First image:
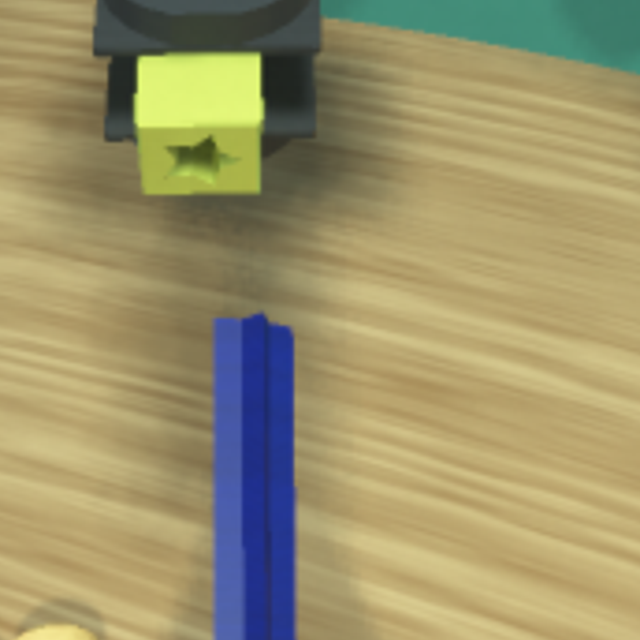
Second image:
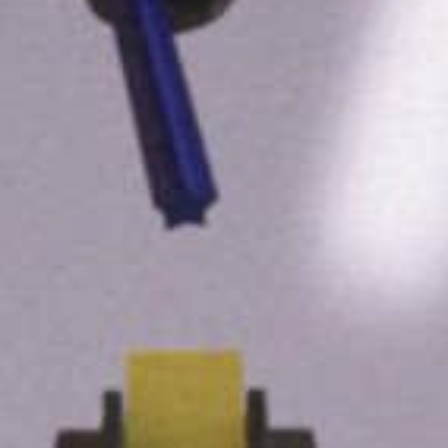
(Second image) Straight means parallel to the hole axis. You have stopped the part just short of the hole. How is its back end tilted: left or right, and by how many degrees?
Left, 9.8°

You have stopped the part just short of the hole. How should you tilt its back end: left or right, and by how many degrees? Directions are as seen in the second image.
Right, 9.8°

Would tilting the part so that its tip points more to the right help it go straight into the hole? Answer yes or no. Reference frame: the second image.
no

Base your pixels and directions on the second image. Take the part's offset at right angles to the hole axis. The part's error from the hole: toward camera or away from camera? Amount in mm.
Toward camera, 4.7 mm.
